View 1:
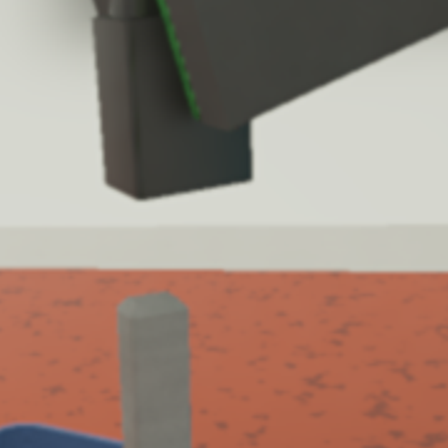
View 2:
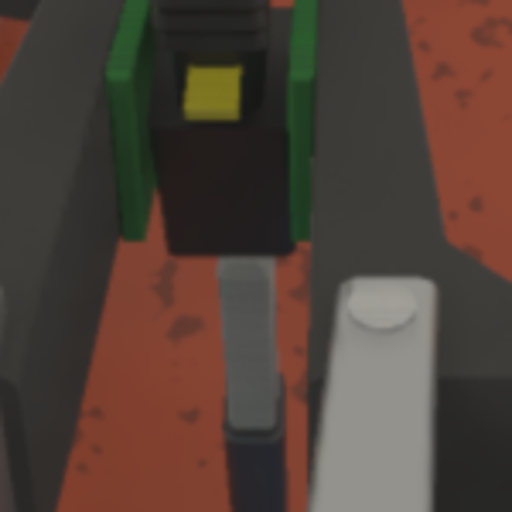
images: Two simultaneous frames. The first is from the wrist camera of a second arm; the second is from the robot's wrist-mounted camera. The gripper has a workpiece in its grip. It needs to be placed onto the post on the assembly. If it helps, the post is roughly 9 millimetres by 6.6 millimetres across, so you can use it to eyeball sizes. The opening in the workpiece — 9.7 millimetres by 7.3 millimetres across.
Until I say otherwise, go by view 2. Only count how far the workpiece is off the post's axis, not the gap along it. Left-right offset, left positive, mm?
1 mm
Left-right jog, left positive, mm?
-1 mm
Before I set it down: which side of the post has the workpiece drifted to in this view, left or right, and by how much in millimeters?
Left, 1 millimeter
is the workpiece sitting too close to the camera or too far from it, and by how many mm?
too close to the camera, 4 mm
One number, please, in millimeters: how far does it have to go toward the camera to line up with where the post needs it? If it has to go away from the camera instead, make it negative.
-4 mm
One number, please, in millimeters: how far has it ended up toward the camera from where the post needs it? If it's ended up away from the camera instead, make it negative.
+4 mm
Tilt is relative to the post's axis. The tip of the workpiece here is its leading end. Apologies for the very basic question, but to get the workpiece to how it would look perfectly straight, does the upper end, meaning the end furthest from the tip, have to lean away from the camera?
No
